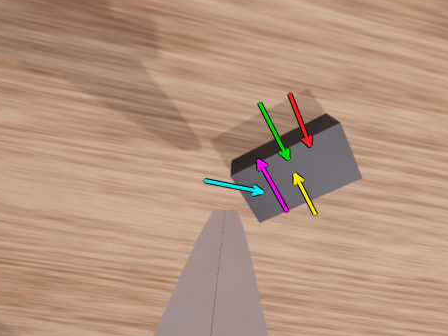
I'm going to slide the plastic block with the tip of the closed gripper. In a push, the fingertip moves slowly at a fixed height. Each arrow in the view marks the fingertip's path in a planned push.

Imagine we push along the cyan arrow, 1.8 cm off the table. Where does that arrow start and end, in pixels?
From (205, 180) to (261, 191)

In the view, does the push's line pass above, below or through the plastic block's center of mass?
Below it

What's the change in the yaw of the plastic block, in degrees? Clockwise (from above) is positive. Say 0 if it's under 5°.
-16
